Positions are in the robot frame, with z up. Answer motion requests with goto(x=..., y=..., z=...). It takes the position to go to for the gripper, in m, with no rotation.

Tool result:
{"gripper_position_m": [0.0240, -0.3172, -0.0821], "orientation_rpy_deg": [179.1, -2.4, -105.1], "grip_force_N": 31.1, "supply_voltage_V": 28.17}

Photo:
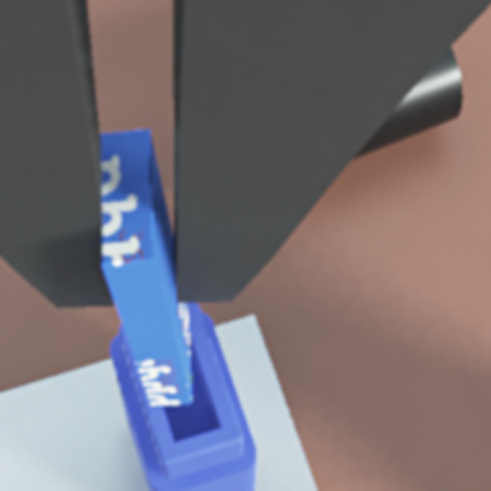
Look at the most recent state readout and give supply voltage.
28.17 V
